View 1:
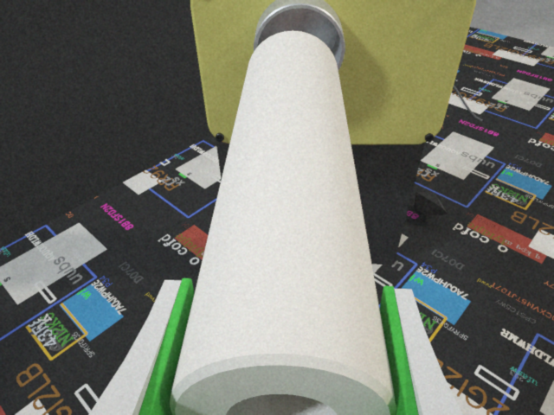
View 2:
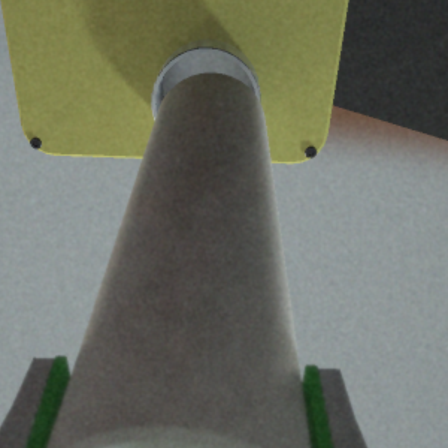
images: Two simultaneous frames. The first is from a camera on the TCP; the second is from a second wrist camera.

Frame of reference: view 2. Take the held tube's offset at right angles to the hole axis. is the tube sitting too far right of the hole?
yes
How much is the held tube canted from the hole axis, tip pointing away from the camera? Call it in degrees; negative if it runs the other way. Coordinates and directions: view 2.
-2
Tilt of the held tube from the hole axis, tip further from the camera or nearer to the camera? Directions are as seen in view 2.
nearer
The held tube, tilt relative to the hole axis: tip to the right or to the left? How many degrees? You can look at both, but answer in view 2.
1 degree left
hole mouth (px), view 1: (299, 52)
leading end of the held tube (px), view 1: (292, 77)
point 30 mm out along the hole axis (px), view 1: (300, 87)
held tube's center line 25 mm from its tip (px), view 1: (291, 109)
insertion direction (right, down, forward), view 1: [0.02, -0.67, 0.74]
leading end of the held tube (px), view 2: (210, 128)
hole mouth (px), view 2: (205, 105)
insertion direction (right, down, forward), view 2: [0.09, -0.54, 0.84]
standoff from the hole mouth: 23 mm
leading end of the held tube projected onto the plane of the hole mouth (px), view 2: (213, 105)
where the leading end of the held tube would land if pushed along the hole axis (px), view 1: (292, 51)
